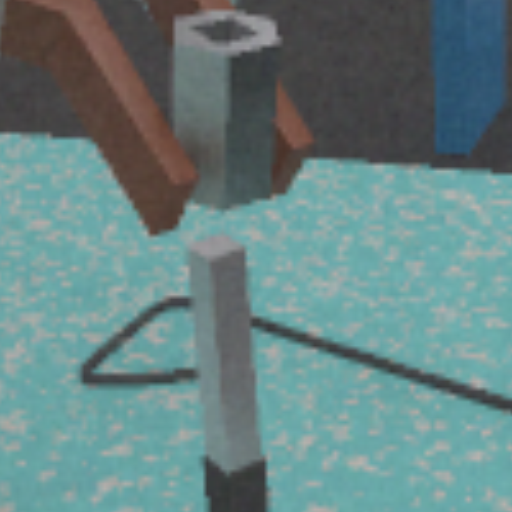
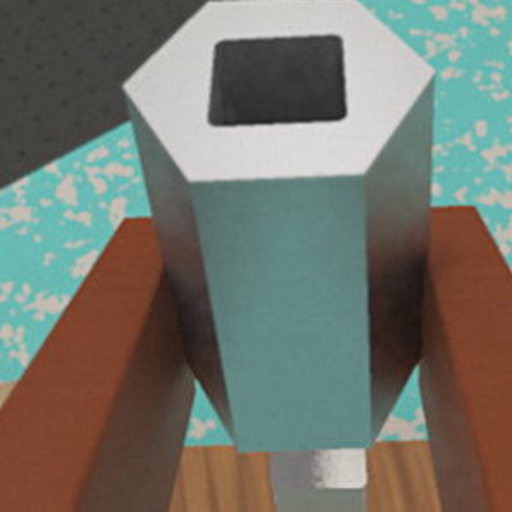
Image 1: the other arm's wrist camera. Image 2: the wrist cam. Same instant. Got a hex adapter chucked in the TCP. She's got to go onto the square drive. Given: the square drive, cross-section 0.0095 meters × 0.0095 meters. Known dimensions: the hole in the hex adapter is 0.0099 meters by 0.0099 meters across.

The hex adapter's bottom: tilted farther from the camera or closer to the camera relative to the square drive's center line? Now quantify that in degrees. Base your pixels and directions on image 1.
farther, 9°
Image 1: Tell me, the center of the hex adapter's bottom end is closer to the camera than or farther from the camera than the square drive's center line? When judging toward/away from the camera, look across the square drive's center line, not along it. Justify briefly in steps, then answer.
Image 1: bottom at (220, 184), square drive at (215, 246)
Image 2: bottom at (304, 353), square drive at (317, 440)
Let g be the gap along the axis, d the offset away from image 1's camera, and s the offset to the right in image 1
s ≈ 2.0 mm
In image 1 it looks 12.5 mm out along the axis: 0.91 g + 0.41 d = 12.5
In image 2 it looks 7.6 mm out along the axis: 0.34 g - 0.77 d + 0.54 s = 7.6
Solving: g = 14.6 mm, d = -2.0 mm
Answer: closer
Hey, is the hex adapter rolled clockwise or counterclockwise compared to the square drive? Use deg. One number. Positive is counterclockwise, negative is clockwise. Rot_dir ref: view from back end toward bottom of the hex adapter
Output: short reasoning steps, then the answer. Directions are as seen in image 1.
Across its bottom, its midline runs from (175, 197) to (262, 171)
Matched to the square drive, that would run from (175, 197) to (262, 171)
So it's rolled about 0°
Answer: 0
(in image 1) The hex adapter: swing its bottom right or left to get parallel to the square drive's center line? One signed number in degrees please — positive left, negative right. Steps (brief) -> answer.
Bottom at (220, 184)
30 mm back along its center line: (224, 49)
If it were straight, that would be at (208, 42)
The difference has a component of 15.2 px right
At about 5.13 px/mm, that's 15.2 / 5.13 = 3.0 mm
Its back end leans asin(3.0 / 30) = 6° that way, so its bottom points left
Answer: -6
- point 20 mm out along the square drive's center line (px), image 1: (208, 157)
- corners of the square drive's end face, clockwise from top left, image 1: (184, 245), (222, 233), (247, 246), (208, 259)
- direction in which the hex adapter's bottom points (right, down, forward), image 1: [-0.02, 0.89, 0.46]
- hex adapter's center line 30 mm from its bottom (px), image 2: (281, 117)
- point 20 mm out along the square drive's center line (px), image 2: (309, 356)
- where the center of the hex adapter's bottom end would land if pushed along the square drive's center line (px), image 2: (310, 413)
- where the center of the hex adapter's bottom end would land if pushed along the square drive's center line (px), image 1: (225, 249)
